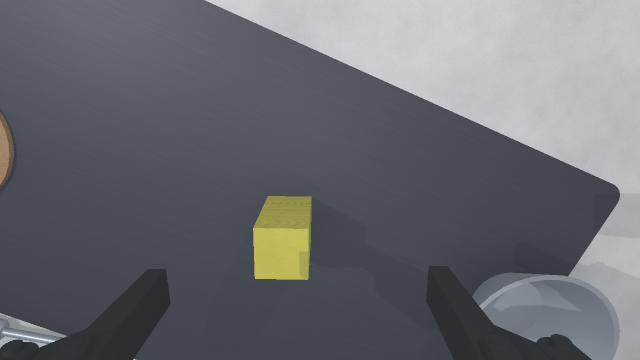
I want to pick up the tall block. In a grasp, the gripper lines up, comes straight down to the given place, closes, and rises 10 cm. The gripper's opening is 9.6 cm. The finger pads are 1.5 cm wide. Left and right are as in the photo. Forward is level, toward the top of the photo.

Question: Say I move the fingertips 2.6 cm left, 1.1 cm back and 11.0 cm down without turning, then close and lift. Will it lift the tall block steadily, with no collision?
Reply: Yes

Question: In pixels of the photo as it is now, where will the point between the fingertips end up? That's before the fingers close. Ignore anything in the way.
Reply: (269, 211)
